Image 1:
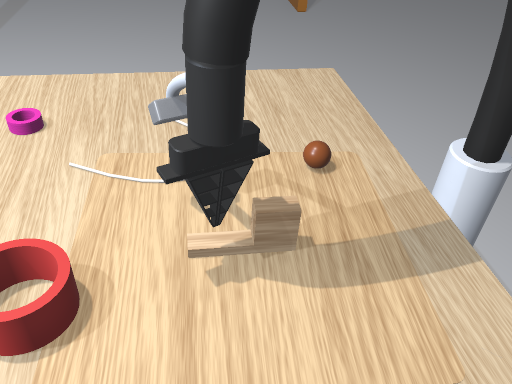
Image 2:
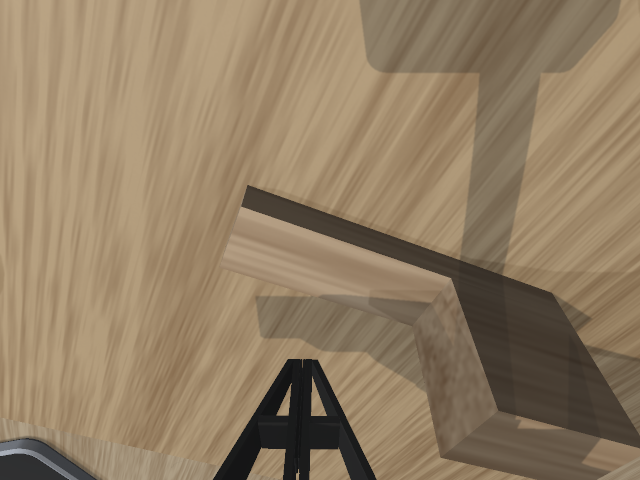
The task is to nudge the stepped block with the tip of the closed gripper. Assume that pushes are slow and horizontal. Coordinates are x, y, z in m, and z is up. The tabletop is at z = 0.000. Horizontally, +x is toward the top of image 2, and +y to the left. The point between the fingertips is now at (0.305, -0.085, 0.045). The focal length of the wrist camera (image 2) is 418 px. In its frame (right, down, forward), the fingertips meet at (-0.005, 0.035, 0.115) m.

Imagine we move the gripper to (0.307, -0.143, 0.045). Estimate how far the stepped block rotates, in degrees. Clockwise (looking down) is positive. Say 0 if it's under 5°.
14

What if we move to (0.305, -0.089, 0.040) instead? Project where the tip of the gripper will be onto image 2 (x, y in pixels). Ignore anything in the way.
(316, 351)

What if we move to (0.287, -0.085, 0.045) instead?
(304, 402)

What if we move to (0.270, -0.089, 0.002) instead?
(319, 331)

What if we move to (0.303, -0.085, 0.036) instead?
(304, 344)

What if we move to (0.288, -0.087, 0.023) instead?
(312, 342)

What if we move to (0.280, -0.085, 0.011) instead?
(308, 331)

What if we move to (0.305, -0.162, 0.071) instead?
(636, 466)
